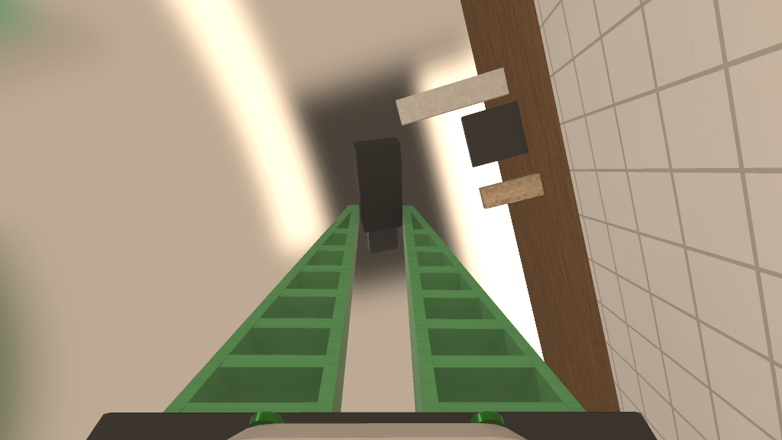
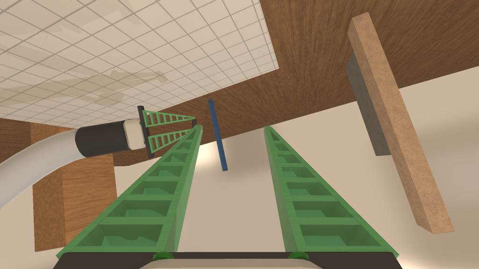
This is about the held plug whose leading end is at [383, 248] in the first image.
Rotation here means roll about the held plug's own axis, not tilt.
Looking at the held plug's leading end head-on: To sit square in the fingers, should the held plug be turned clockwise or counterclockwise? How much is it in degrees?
13° counterclockwise

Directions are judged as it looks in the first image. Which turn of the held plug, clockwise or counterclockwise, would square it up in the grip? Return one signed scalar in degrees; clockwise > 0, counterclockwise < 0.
+13
